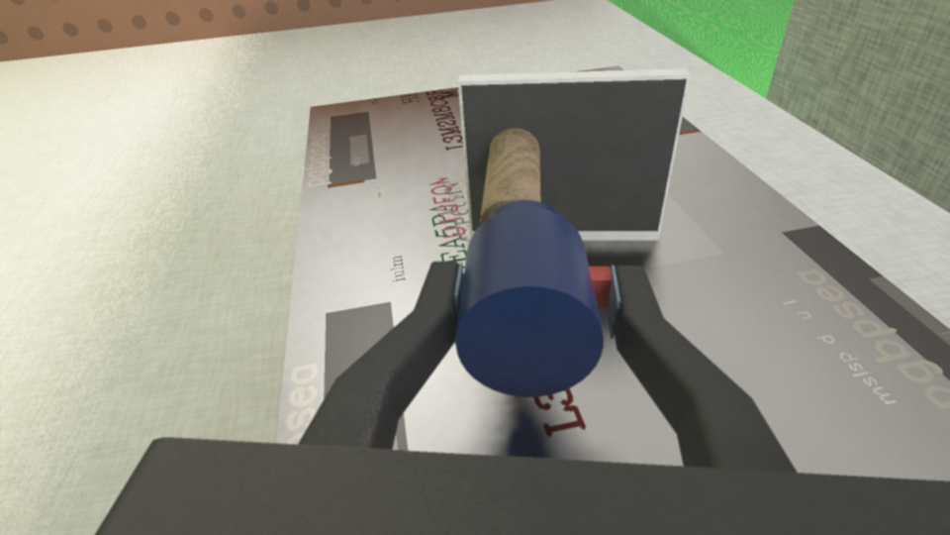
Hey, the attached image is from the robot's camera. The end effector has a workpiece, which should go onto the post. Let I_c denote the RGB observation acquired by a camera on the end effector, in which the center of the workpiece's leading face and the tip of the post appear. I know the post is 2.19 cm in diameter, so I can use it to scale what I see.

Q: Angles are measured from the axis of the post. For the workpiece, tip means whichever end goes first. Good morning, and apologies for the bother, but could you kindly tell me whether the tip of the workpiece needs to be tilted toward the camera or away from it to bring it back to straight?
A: Toward

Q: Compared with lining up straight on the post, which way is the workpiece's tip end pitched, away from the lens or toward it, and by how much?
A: Away from the lens, 5°

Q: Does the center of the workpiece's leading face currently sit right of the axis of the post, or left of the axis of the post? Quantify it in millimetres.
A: right, 5.2 mm

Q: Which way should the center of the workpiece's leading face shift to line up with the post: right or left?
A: left

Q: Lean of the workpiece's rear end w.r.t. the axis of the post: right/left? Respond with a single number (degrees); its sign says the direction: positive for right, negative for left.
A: 2

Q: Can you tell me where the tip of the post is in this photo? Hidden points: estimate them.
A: (510, 226)

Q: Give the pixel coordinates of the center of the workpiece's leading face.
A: (524, 237)

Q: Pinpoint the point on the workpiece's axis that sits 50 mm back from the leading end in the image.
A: (528, 332)

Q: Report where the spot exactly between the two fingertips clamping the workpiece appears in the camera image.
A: (535, 283)

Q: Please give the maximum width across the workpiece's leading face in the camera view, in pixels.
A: 84 px

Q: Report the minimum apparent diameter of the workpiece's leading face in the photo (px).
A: 72 px

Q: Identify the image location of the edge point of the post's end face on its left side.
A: (479, 225)

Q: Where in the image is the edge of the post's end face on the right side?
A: (540, 227)

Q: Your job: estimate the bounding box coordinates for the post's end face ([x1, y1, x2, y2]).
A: [479, 200, 540, 250]

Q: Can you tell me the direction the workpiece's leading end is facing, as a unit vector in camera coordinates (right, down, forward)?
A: [0.06, -0.56, 0.83]

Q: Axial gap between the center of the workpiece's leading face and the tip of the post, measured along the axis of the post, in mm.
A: 7.2 mm

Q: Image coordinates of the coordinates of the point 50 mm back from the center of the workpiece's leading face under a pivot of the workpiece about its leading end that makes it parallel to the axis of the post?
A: (522, 344)

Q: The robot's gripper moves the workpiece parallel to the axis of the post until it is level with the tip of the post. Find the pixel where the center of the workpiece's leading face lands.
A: (525, 225)
